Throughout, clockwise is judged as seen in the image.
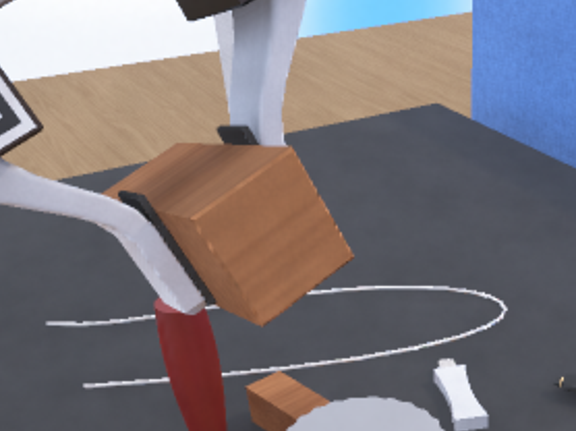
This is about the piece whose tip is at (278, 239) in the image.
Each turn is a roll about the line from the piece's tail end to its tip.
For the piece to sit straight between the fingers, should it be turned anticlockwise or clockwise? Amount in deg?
Clockwise, 1°
